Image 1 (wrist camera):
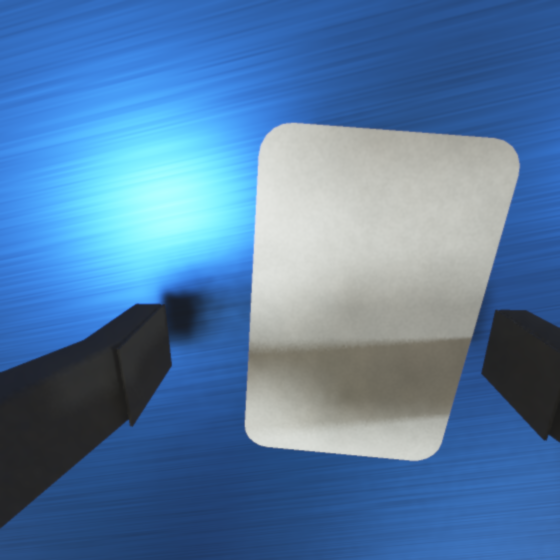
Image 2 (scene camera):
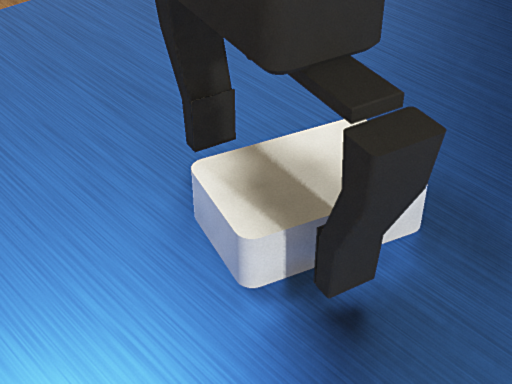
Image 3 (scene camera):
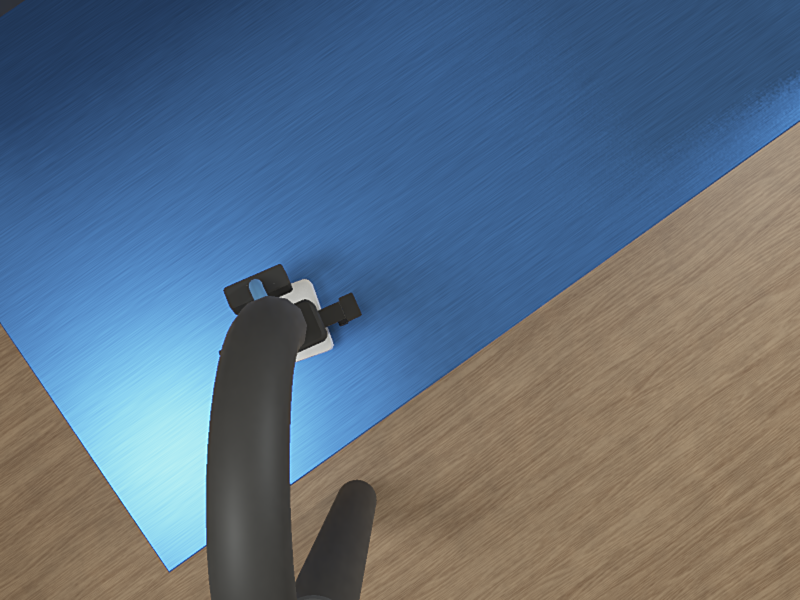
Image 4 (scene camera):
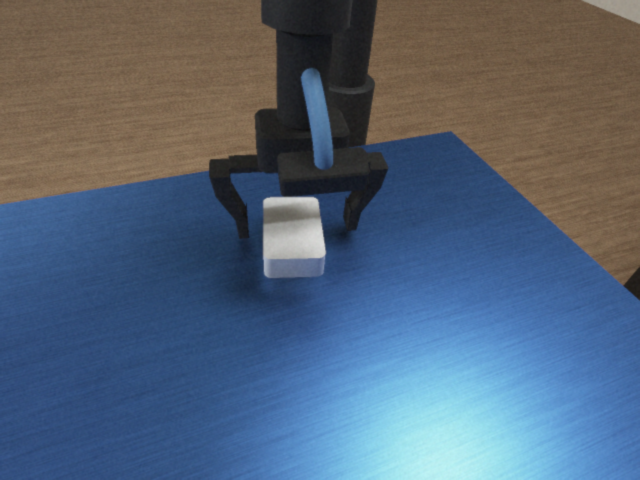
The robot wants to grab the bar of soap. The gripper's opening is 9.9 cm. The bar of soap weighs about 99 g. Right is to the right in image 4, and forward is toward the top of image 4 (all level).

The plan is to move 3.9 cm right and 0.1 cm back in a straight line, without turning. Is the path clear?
No
